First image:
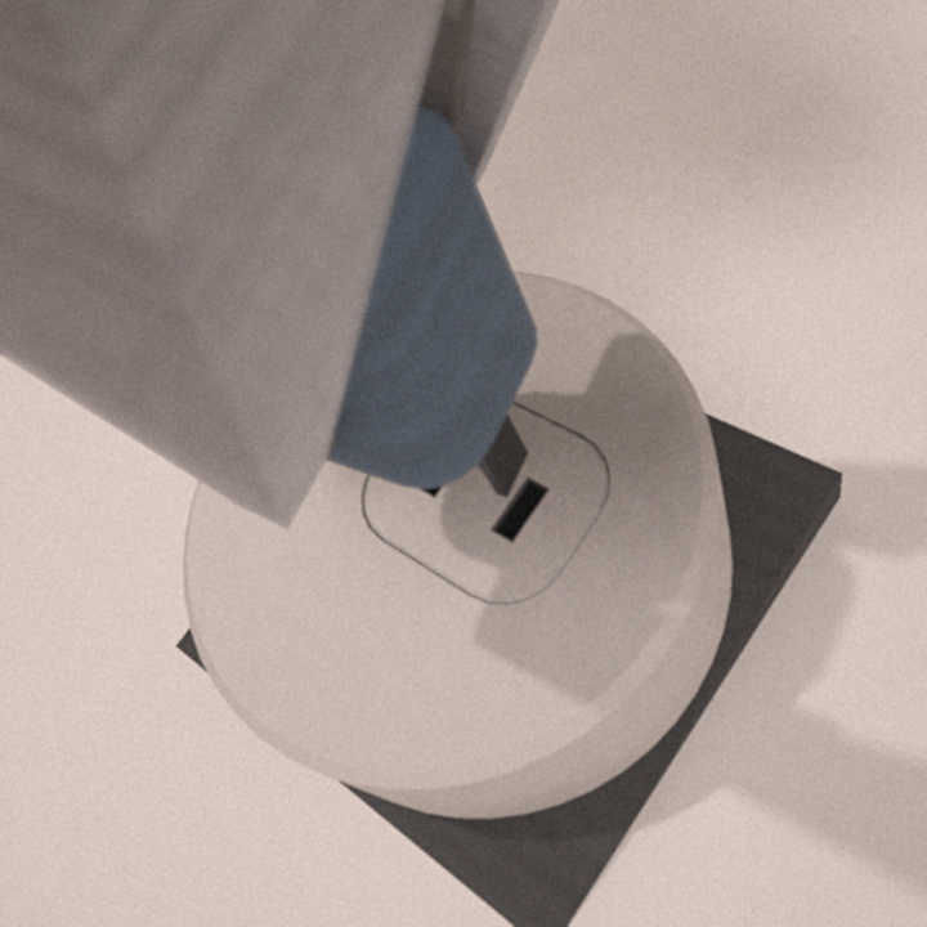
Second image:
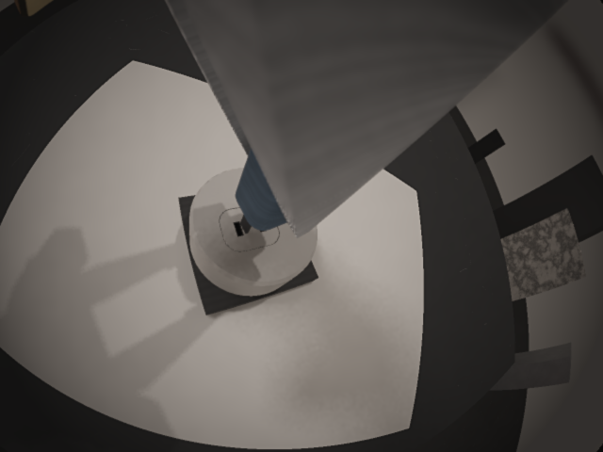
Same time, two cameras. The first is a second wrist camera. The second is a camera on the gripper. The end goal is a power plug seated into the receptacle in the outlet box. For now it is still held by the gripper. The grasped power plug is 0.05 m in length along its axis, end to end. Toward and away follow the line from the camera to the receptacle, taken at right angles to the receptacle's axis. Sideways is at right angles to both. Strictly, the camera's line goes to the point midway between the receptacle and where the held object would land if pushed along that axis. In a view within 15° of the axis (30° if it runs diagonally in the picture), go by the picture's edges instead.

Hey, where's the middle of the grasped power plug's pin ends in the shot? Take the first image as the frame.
[469, 460]
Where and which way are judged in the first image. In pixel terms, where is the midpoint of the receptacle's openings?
[480, 487]
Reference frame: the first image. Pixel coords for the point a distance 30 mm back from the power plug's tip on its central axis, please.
[378, 324]
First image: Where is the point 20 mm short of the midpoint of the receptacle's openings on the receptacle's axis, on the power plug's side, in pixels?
[428, 410]
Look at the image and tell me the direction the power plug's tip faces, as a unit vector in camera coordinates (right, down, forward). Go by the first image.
[0.30, 0.44, 0.84]
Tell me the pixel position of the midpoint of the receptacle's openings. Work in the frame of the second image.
[249, 226]
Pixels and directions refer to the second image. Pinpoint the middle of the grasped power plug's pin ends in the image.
[254, 224]
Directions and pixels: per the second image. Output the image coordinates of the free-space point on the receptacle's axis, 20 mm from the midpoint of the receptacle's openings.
[260, 206]
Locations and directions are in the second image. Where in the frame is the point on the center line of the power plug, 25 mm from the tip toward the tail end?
[269, 196]
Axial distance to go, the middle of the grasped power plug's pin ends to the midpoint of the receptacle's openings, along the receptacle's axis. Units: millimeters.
4.5 mm
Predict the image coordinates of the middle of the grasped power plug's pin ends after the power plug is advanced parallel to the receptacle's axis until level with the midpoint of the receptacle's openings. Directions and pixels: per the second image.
[252, 228]
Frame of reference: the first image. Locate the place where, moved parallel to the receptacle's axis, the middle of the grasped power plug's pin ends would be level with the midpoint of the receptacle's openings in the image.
[479, 476]
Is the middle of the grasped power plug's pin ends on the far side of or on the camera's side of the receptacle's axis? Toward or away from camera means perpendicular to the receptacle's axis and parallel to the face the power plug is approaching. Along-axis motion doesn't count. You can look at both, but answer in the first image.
far side
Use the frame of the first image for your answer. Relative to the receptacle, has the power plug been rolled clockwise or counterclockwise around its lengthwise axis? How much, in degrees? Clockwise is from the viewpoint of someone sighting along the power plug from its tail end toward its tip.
counterclockwise, 10 degrees
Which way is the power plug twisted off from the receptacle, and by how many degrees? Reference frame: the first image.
Counterclockwise, 10°
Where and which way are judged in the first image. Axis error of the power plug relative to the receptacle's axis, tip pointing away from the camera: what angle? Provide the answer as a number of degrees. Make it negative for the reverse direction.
0
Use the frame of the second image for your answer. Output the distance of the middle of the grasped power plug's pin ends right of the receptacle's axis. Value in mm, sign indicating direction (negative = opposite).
+1.6
